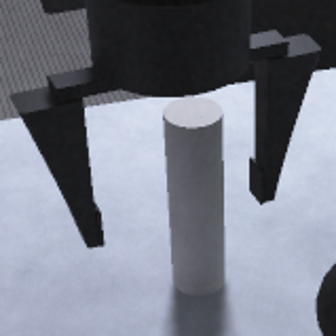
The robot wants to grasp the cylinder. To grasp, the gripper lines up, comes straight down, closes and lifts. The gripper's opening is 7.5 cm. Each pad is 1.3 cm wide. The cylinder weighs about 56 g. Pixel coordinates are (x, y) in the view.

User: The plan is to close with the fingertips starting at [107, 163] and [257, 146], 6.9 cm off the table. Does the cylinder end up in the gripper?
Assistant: No
